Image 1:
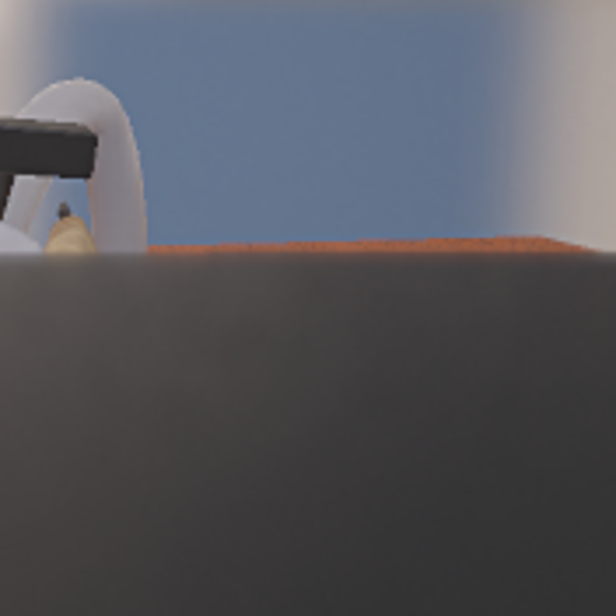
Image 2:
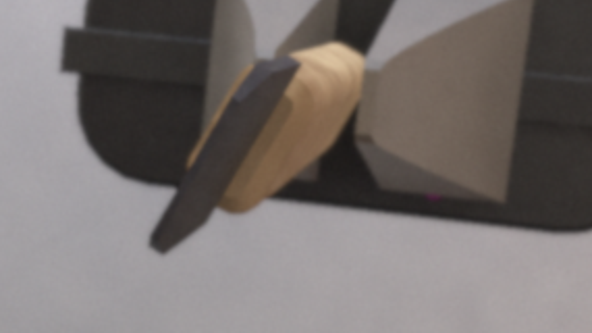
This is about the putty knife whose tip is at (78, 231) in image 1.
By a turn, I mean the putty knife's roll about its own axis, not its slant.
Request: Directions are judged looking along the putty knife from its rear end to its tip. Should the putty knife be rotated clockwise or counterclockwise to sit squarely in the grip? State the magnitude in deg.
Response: Clockwise, 25°
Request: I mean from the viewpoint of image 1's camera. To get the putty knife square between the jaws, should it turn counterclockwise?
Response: No
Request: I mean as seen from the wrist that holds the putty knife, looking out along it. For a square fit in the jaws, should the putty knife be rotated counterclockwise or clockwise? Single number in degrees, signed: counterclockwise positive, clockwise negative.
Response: -25
